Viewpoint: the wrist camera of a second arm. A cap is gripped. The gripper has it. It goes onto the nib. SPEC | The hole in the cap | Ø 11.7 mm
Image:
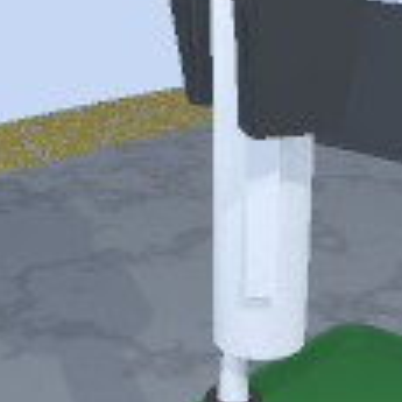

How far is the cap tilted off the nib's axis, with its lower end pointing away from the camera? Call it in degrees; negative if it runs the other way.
-0.1
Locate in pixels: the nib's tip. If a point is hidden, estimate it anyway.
(234,344)
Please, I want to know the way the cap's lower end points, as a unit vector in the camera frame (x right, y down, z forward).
[0.02, 0.85, 0.52]
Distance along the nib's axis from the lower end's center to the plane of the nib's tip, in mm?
0.7 mm
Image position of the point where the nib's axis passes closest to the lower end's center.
(234,340)
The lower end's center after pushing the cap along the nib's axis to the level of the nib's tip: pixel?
(259,344)
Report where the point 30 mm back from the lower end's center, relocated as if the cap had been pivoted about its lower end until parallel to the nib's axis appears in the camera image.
(262,166)
